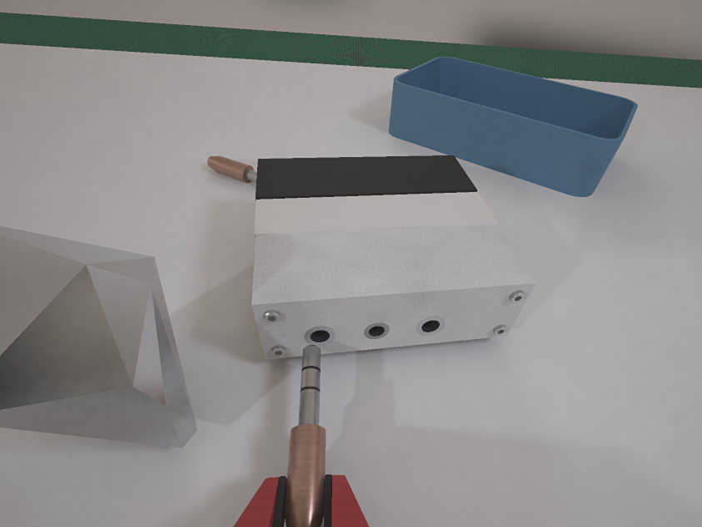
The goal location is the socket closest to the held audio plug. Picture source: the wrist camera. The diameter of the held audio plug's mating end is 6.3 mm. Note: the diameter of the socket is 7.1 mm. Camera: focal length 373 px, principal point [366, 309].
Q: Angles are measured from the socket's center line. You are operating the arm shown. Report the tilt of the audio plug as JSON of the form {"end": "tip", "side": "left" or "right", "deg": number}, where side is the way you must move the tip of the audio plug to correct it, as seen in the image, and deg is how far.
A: {"end": "tip", "side": "left", "deg": 6}
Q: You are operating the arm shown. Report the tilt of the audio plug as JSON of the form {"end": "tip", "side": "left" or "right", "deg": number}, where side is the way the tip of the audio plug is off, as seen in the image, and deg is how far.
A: {"end": "tip", "side": "right", "deg": 6}
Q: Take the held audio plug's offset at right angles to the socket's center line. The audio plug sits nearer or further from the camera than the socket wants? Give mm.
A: Further, 1.8 mm.
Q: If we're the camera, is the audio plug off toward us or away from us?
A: away from us
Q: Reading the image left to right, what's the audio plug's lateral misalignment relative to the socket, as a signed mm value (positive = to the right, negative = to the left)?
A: -3.2 mm
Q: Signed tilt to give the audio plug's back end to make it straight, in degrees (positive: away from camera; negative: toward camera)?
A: -3°
